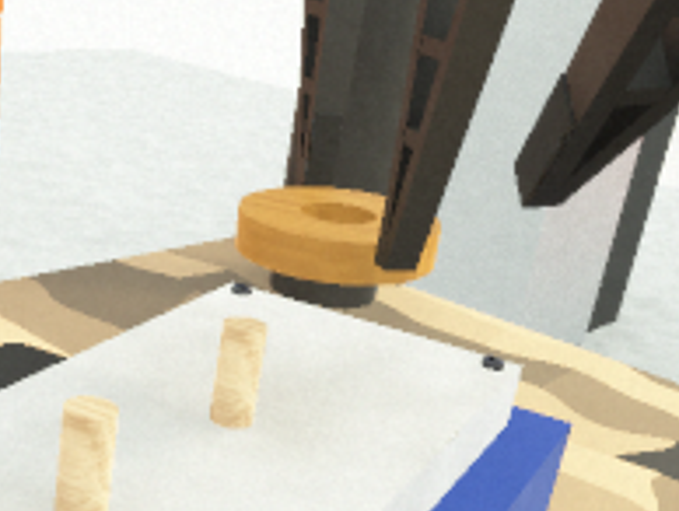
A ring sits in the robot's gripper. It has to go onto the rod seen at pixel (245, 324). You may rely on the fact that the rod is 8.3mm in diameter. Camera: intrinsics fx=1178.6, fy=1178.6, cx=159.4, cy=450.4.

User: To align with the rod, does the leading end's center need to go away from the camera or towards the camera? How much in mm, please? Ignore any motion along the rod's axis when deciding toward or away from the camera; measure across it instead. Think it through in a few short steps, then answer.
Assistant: Leading end at (333, 253), rod at (245, 324)
Gap along the axis ≈ 9.5 mm
Pushed straight on, it lands at (325, 299)
Its miss has a component of 36.5 px away from the camera
Scale that way ≈ 1.7 px/mm
Offset = 36.5 / 1.7 = 21.5 mm
So: Towards, 21.5 mm
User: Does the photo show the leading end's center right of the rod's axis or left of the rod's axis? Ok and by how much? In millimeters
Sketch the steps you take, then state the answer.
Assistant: Leading end at (333, 253), rod at (245, 324)
Gap along the axis ≈ 9.5 mm
Pushed straight on, it lands at (325, 299)
Its miss has a component of 74.4 px right
Scale that way ≈ 5.31 px/mm
Offset = 74.4 / 5.31 = 14.0 mm
So: Right, 14.0 mm
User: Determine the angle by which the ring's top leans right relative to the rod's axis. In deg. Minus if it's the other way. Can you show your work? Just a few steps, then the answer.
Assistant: Leading end at (333, 253)
10 mm back along its center line: (340, 202)
If it were straight, that would be at (342, 202)
The difference has a component of 2.1 px left
At about 5.32 px/mm, that's 2.1 / 5.32 = 0.4 mm
Its top leans asin(0.4 / 10) = 2° that way, so its leading end points right
So: -2
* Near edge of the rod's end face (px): (243, 331)
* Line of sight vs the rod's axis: 71°
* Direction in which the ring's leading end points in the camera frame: [-0.07, 0.89, 0.45]
